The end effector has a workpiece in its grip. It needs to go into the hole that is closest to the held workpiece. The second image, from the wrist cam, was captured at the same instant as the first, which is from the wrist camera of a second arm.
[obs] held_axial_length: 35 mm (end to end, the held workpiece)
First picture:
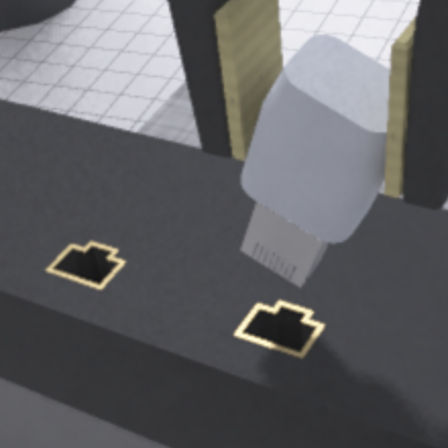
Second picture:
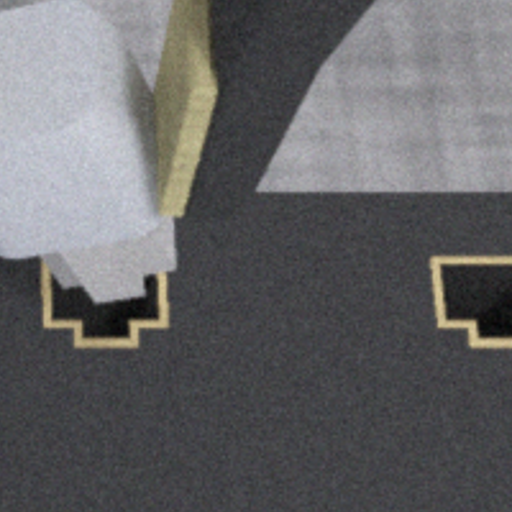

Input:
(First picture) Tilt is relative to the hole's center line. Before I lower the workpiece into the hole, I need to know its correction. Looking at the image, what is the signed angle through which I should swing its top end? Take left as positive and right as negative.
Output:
18°
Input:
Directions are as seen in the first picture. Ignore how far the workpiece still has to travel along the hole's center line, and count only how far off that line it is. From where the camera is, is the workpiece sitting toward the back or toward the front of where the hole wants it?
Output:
back
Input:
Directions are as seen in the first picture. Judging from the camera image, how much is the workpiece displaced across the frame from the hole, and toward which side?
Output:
1.2 mm toward the right
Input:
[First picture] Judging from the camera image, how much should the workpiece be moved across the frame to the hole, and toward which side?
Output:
1.2 mm toward the left
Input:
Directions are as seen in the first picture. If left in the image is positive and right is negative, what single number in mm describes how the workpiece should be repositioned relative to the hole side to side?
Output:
+1.2 mm
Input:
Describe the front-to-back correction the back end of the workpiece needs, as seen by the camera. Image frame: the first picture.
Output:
Leaning away from the camera
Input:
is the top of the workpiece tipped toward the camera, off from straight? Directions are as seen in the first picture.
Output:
yes
